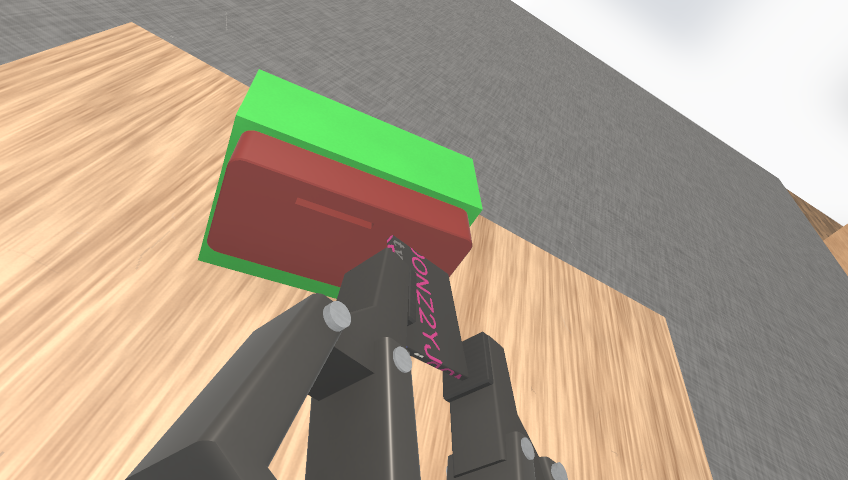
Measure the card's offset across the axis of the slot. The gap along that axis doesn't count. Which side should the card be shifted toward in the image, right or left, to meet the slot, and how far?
Left, 24.4 mm

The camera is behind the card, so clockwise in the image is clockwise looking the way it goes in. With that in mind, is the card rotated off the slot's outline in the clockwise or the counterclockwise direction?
It's rotated off in the clockwise direction.

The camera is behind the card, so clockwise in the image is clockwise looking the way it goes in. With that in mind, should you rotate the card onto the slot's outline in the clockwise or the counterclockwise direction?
Rotate it in the counterclockwise direction.

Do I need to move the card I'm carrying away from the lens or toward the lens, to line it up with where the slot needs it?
I need to move it away from the lens.

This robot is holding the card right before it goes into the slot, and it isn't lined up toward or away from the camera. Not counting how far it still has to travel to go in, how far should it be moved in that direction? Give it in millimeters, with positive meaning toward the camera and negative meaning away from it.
-5.0 mm

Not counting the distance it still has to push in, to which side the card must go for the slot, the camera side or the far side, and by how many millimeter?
To the far side, 5.0 mm.

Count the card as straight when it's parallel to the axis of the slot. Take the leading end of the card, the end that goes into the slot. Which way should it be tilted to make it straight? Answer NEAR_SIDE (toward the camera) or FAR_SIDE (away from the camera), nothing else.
FAR_SIDE

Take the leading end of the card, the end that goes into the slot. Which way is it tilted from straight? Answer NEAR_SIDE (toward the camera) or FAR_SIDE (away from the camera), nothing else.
NEAR_SIDE

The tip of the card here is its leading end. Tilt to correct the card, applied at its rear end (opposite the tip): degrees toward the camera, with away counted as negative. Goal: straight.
5°

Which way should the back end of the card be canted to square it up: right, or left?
It should be canted left.

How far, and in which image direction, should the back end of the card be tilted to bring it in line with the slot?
6° to the left
